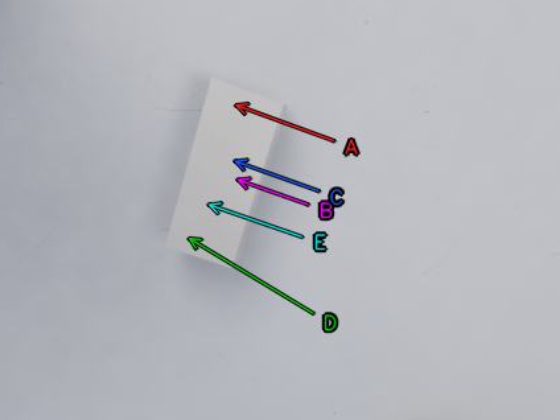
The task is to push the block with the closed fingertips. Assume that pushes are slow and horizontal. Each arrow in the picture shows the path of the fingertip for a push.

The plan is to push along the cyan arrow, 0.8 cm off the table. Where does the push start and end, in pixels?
From (302, 236) to (209, 204)

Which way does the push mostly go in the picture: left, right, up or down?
left

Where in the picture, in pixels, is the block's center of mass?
(227, 175)

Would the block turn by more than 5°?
Yes.
